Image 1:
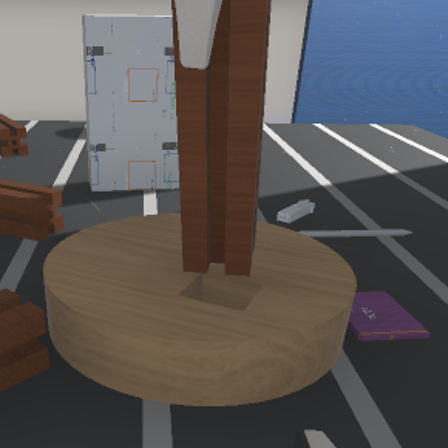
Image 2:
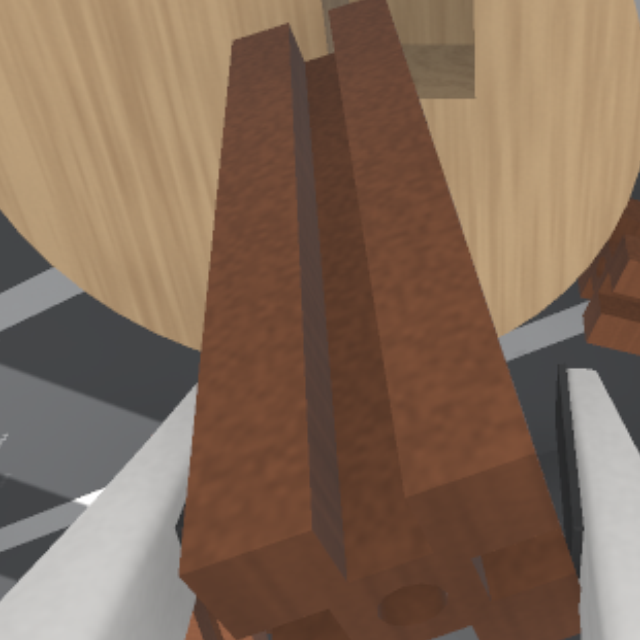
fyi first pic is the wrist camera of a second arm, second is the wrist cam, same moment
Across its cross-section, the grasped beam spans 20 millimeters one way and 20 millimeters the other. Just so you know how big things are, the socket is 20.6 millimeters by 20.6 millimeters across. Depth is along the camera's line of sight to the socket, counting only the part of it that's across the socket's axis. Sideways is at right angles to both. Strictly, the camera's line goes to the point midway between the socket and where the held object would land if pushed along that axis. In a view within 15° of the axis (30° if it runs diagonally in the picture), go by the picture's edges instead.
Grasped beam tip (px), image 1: [220, 255]
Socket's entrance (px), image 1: [222, 289]
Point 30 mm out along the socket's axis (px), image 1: [231, 192]
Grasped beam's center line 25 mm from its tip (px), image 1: [221, 181]
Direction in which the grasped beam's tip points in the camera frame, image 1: [0.08, 0.74, 0.67]
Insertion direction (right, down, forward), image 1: [-0.01, 0.86, 0.51]
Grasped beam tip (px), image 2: [335, 84]
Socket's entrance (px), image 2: [399, 32]
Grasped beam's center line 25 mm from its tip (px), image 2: [349, 181]
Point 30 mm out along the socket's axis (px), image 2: [373, 139]
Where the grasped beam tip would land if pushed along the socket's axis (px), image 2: [343, 61]
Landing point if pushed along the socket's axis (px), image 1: [218, 276]
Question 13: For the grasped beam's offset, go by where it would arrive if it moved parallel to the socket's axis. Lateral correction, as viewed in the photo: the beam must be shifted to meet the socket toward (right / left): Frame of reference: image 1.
Right
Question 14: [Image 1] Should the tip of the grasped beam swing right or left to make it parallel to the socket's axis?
Left
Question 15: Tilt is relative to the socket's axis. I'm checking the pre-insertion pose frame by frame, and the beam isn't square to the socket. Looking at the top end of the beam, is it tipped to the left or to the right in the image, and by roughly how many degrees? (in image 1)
To the left, about 4°
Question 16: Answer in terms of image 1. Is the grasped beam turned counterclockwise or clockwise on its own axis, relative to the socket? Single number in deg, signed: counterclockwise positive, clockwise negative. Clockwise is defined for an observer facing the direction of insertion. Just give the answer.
14
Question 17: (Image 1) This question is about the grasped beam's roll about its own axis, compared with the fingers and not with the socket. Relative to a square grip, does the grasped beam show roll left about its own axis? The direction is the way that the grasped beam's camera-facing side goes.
No
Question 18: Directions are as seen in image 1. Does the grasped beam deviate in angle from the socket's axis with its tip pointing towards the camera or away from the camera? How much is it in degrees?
12° away
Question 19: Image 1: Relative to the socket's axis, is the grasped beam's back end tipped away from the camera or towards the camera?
Towards
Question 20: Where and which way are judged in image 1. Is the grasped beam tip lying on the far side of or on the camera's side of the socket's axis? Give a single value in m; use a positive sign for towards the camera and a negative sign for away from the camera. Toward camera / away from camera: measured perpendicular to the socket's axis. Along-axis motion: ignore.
-0.0091
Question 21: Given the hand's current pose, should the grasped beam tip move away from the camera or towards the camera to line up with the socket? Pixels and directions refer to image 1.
Towards
